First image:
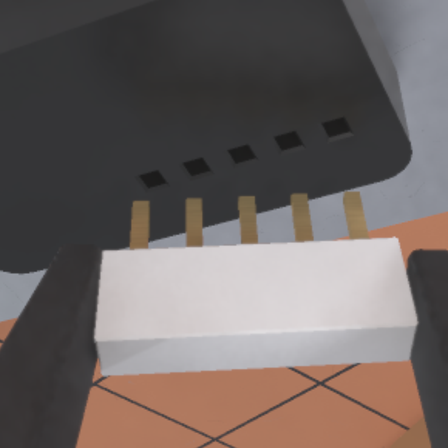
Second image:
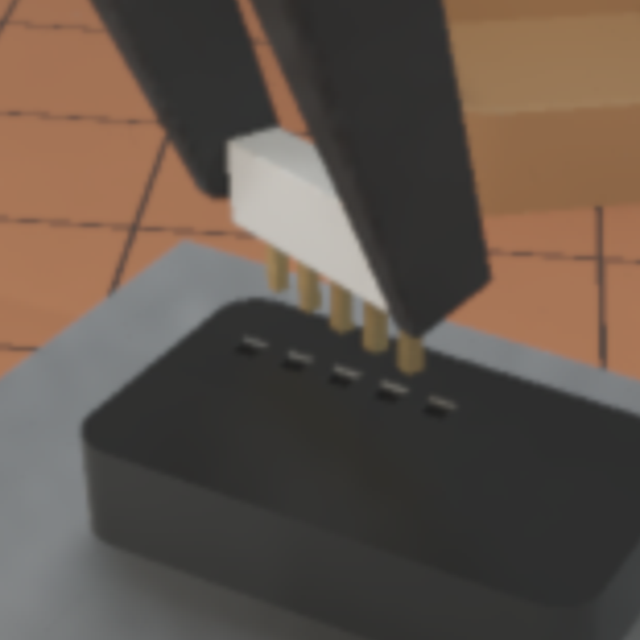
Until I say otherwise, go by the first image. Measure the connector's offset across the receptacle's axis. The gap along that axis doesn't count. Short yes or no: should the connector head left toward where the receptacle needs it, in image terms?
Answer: Yes
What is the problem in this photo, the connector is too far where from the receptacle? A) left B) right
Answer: B
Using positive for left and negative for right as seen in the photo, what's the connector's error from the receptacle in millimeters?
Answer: -1 mm
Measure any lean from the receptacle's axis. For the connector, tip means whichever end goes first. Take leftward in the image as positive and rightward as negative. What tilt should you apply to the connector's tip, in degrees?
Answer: -4°
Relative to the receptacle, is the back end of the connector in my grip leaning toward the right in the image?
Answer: Yes
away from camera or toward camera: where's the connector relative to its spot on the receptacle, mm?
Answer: away from camera, 1 mm
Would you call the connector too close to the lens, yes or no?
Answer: No
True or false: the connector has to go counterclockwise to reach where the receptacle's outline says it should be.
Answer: True.
